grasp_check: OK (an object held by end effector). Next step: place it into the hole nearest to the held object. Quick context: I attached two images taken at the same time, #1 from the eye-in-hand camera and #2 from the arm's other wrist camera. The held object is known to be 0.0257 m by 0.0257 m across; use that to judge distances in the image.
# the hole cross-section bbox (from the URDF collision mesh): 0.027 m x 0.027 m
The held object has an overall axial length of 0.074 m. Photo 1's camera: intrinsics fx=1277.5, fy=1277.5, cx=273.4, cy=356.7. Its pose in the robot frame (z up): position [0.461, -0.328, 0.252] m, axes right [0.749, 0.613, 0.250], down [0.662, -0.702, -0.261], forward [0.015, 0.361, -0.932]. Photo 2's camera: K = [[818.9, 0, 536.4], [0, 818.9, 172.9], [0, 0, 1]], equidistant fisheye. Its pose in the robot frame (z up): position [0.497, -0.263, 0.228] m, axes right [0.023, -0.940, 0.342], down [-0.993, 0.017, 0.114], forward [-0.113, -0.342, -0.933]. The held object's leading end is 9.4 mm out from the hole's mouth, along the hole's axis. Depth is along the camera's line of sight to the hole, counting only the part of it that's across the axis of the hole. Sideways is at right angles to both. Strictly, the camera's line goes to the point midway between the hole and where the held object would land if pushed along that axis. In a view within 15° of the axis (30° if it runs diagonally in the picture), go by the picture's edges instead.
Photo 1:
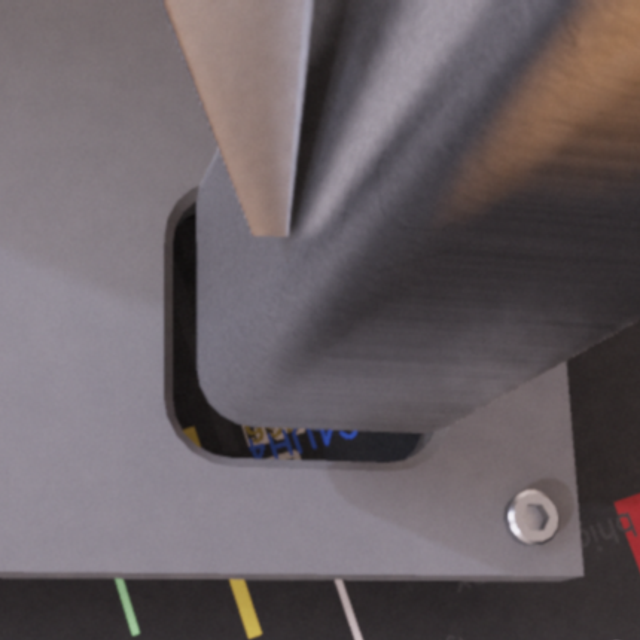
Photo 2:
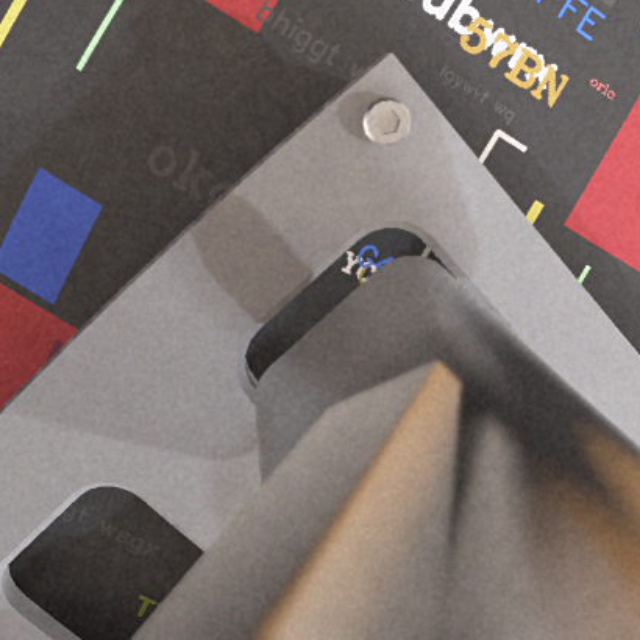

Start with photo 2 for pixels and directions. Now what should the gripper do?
It's lined up and straight, so guide it straight in.
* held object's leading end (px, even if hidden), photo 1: [333, 293]
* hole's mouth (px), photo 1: [309, 323]
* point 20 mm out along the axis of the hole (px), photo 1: [375, 255]
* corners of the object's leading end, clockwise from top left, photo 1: [201, 158], [451, 180], [466, 429], [202, 420]
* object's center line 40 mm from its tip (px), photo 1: [522, 96]
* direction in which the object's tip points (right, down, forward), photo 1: [-0.25, 0.26, 0.93]
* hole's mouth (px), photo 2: [386, 367]
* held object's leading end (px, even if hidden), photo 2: [403, 398]
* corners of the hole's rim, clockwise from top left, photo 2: [224, 363], [396, 208], [536, 366], [379, 507]
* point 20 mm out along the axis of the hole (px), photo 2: [422, 436]
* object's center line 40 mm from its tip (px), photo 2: [525, 616]
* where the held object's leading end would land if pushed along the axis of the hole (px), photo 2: [388, 369]
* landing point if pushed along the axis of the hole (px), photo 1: [305, 323]
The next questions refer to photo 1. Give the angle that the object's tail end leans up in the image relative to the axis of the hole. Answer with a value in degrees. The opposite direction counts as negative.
0
